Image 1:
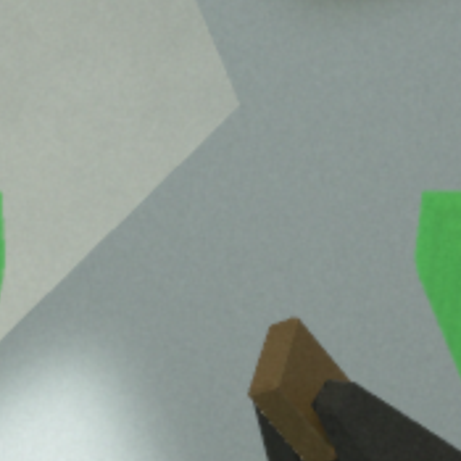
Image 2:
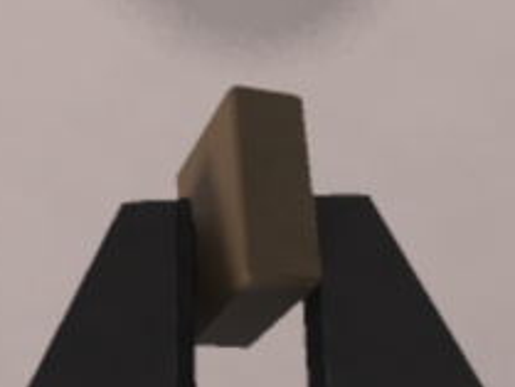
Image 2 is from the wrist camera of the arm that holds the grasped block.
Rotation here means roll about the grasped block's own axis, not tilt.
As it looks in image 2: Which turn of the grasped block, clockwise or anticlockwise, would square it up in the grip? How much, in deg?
anticlockwise, 22°

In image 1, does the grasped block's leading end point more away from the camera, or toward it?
toward

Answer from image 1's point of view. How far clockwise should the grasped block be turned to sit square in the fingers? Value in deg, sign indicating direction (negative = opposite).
22

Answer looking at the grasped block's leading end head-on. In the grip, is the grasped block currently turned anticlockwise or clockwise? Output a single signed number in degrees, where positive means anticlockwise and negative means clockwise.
22
